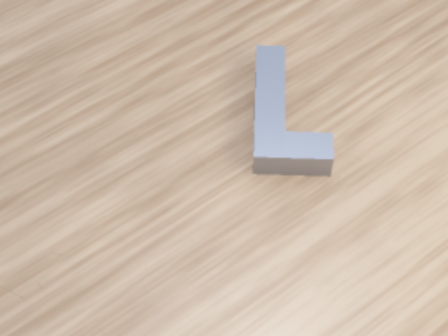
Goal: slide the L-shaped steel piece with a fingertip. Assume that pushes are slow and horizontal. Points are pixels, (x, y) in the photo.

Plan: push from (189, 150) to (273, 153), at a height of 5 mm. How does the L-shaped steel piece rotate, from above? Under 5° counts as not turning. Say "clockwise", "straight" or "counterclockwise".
counterclockwise

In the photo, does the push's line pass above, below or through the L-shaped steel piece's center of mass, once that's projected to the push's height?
Below it

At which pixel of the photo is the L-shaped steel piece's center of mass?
(278, 118)
